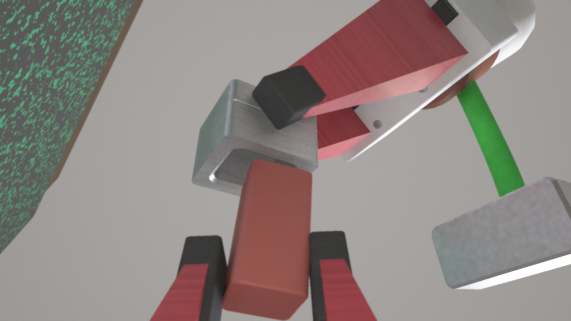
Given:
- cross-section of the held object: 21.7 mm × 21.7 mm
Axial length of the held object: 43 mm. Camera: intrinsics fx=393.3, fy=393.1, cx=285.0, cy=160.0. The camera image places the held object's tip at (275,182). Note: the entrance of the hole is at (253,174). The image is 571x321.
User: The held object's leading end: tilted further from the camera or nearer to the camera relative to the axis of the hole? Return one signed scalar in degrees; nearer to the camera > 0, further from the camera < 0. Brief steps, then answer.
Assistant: Leading end at (275,182)
30 mm back along its center line: (267,260)
If it were straight, that would be at (274,266)
The difference has a component of 4.5 px nearer to the camera
At about 1.1 px/mm, that's 4.5 / 1.1 = 4.1 mm
Its tail end leans asin(4.1 / 30) = 8° that way, so its leading end points further from the camera
So: -8

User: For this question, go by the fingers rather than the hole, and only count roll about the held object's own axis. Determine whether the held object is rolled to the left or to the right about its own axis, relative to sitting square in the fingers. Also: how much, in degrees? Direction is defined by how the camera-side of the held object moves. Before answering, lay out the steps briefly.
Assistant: Across its leading end, its midline runs from (247,176) to (303,189)
Square in the fingers, that would run from (247,181) to (305,183)
So it's rolled about 18° to the right
So: 18 deg right

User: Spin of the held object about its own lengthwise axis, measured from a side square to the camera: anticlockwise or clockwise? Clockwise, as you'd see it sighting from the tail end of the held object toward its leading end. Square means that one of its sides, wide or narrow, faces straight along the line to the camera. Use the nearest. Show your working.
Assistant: Across its leading end, its midline runs from (247,176) to (303,189)
Square to the camera, that would run from (247,179) to (304,186)
So it's rolled about 11° clockwise
So: clockwise

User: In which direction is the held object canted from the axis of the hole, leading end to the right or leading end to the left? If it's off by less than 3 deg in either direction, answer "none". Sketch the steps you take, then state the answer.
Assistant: Leading end at (275,182)
30 mm back along its center line: (267,260)
If it were straight, that would be at (274,266)
The difference has a component of 7.6 px to the left
At about 3.26 px/mm, that's 7.6 / 3.26 = 2.3 mm
Its tail end leans asin(2.3 / 30) = 4° that way, so its leading end points to the right
So: right

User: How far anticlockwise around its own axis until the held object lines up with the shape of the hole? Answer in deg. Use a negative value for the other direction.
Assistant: -14

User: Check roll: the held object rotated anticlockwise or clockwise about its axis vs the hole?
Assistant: anticlockwise
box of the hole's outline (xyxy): [210, 148, 298, 195]
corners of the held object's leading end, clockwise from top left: (254,157), (312,172), (295,204), (242,192)
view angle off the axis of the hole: 59 deg
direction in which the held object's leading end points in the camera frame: [0.07, -0.74, 0.66]
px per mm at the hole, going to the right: 2.8
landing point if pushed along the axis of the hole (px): (276,176)
